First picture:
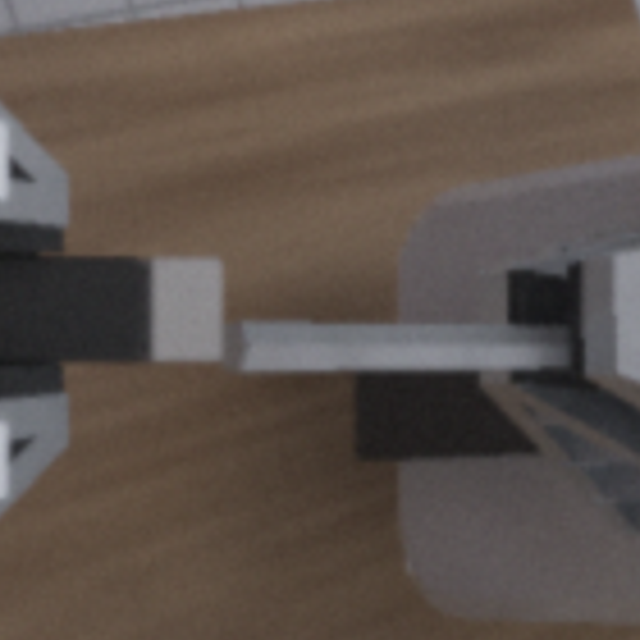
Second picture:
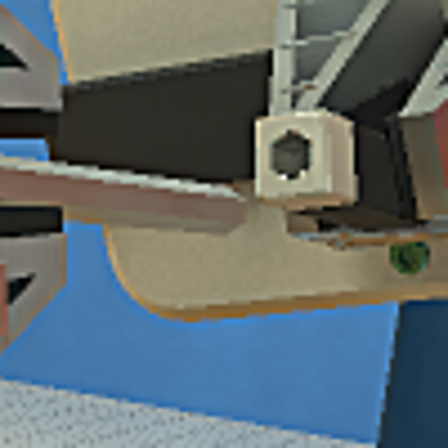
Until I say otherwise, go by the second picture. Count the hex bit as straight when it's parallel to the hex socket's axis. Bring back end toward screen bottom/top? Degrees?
Toward screen top, 4°
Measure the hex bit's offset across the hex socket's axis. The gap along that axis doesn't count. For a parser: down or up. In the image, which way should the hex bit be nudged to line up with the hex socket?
up
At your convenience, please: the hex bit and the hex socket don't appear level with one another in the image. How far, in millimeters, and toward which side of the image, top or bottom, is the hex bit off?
Toward the bottom, 6 mm
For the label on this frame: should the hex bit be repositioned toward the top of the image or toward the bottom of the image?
Top
